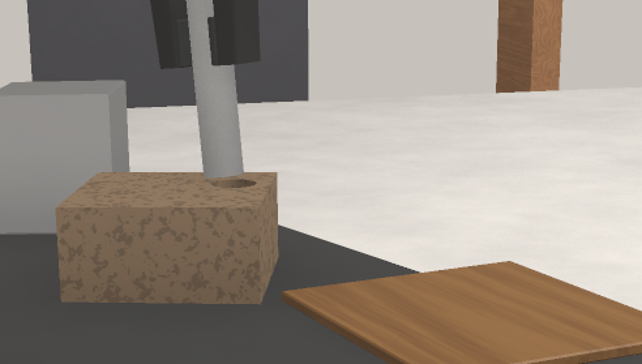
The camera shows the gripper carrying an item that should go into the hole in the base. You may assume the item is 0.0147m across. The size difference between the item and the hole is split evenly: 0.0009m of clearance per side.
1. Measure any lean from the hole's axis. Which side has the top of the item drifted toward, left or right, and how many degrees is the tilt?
Left, 4.0°
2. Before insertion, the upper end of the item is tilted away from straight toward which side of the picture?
Left
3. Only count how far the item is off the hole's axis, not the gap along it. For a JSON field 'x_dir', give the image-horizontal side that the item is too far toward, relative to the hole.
left
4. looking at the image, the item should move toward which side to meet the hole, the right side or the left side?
the right side
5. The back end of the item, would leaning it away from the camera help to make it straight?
No
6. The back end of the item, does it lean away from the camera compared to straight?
Yes
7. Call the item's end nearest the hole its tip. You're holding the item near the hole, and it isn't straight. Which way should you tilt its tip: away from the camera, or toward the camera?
away
